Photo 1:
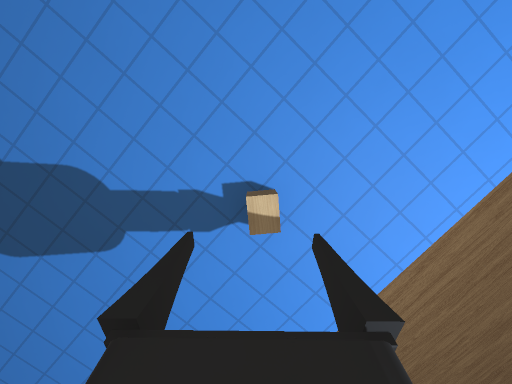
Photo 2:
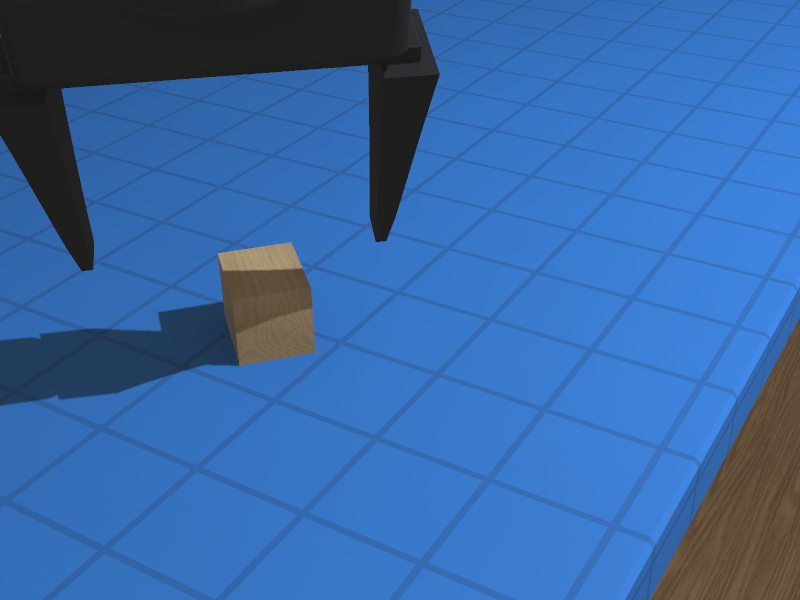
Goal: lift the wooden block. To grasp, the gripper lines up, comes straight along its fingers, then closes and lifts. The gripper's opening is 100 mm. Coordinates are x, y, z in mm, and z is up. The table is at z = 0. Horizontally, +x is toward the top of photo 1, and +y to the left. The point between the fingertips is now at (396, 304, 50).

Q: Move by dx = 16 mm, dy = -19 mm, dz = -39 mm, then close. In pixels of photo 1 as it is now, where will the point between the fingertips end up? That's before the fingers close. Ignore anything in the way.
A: (272, 209)

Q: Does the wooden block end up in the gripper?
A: Yes

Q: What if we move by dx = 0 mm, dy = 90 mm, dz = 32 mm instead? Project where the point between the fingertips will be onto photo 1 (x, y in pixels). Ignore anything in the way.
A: (120, 258)

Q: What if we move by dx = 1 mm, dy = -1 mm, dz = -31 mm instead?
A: (254, 225)

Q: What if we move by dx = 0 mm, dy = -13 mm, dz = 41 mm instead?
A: (272, 265)

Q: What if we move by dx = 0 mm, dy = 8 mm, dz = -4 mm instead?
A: (244, 237)
